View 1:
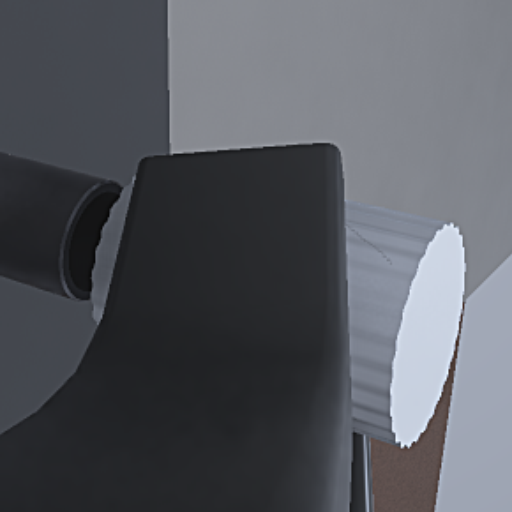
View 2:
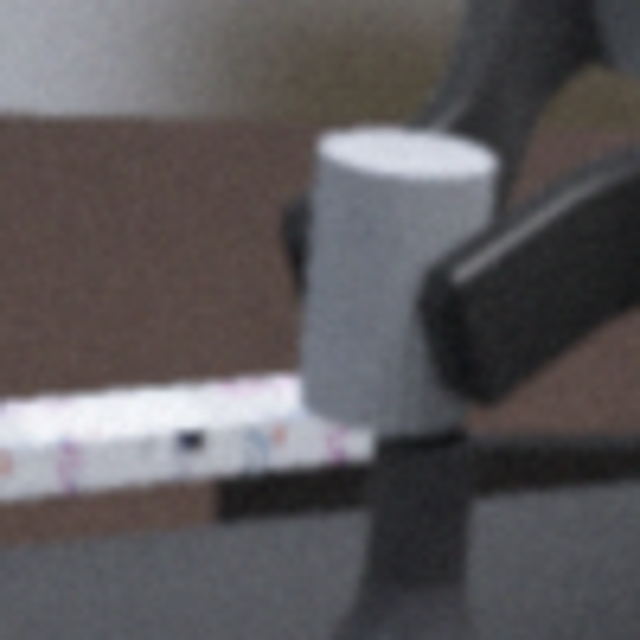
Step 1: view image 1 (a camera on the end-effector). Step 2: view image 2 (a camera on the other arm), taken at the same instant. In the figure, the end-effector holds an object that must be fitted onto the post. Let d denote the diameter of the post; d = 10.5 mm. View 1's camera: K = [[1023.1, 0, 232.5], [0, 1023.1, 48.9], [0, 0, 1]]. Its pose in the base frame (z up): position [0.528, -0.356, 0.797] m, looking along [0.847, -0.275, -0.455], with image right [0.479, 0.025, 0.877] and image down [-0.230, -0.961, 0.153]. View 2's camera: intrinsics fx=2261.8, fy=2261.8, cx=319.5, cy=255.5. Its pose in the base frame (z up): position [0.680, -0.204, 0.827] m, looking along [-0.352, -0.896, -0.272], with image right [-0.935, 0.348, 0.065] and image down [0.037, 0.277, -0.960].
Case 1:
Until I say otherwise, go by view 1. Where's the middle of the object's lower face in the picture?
[149, 255]

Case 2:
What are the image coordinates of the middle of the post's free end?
[99, 241]

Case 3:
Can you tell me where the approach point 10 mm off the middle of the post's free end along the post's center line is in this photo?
[201, 271]

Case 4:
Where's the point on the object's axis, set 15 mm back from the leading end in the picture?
[304, 298]

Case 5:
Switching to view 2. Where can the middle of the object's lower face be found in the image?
[382, 403]

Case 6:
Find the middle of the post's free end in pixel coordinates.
[426, 433]

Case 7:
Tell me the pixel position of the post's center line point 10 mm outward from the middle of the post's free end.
[434, 337]

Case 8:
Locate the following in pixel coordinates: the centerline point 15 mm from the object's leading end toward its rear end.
[396, 258]

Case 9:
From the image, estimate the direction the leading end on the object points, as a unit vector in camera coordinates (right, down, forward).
[-0.08, 0.95, 0.29]

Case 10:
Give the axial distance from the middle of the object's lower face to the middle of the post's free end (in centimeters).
0.25

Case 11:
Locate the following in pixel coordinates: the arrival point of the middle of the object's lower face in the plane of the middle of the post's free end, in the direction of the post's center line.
[380, 427]

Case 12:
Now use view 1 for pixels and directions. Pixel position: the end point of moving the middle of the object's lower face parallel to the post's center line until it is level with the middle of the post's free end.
[125, 248]

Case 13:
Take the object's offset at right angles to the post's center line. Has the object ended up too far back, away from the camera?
Yes

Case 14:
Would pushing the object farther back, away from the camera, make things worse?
Yes

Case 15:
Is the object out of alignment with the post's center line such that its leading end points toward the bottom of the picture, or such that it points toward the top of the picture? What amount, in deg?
1 degree down
